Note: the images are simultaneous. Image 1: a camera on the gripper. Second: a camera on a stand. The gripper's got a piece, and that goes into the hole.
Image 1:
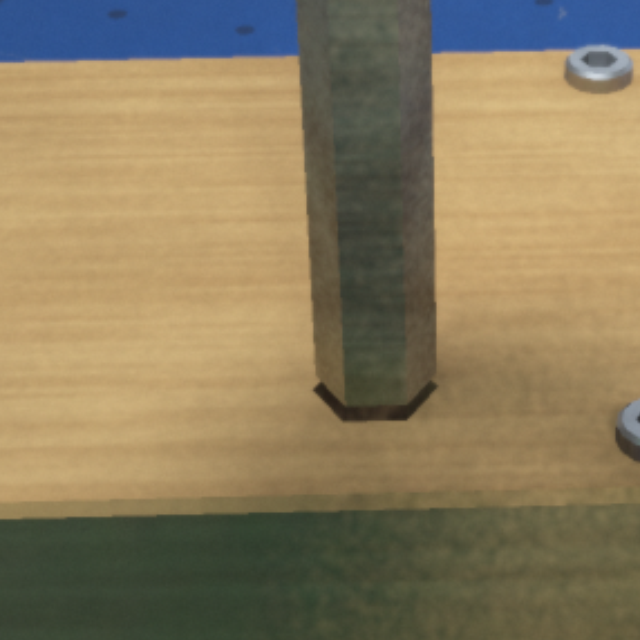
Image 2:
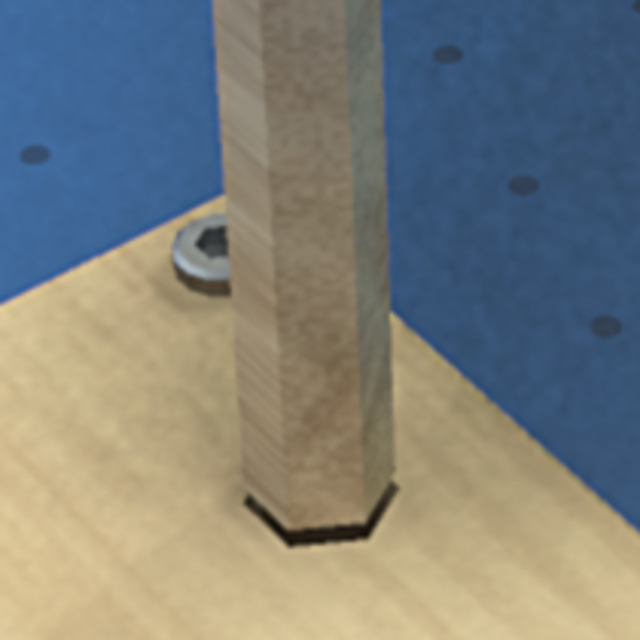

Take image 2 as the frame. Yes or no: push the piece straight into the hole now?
Yes. It's lined up and straight, so guide it straight in.
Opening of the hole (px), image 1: (375,388)
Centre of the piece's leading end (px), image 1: (376,374)
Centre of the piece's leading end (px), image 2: (319,478)
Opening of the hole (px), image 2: (321,495)
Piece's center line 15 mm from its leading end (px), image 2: (309,264)
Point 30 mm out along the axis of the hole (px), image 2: (299,50)
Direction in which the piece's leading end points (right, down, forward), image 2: [0.04, 0.78, 0.63]
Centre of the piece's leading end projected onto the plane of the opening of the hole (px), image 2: (320,494)
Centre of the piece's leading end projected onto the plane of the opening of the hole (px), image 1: (376,388)
